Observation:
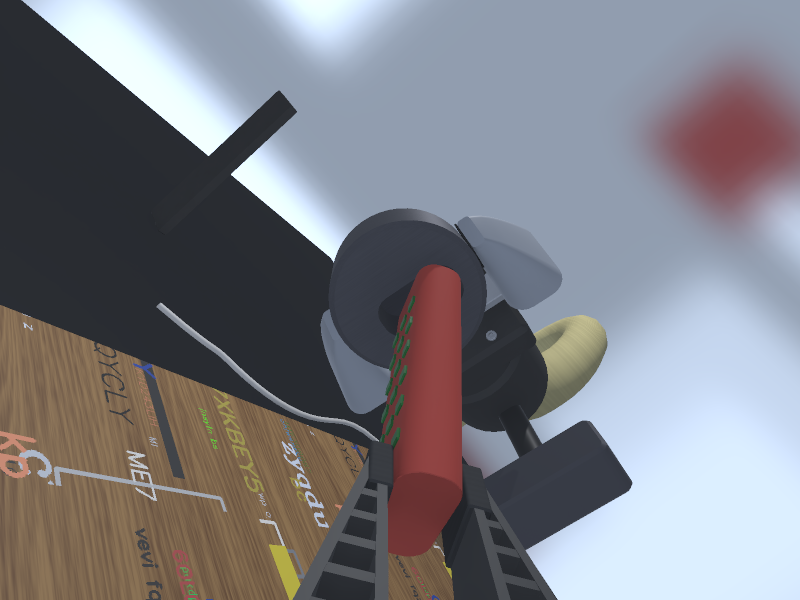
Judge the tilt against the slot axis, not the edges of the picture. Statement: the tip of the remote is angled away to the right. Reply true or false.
true
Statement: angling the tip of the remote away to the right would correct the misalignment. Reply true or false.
false
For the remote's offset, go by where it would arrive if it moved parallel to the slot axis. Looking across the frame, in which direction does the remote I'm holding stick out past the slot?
To the right.
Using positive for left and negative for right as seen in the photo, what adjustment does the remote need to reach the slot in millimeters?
+2.7 mm
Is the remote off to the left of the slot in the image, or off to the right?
It's off to the right.
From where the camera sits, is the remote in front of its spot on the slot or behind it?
in front
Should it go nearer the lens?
No
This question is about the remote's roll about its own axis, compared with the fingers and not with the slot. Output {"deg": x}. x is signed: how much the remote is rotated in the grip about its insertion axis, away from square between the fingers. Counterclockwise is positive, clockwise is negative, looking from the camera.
{"deg": -3}
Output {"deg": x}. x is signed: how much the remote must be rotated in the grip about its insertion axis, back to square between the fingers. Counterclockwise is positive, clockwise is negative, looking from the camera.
{"deg": 3}
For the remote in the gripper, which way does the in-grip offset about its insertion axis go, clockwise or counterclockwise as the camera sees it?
clockwise
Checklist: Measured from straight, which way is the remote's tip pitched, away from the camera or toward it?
The tip is pitched 12° toward the camera.
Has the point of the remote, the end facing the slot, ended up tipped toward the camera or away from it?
Toward the camera
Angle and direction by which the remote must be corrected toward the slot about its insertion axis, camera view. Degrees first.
37° clockwise
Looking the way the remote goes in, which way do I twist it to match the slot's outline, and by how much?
Clockwise, 37°
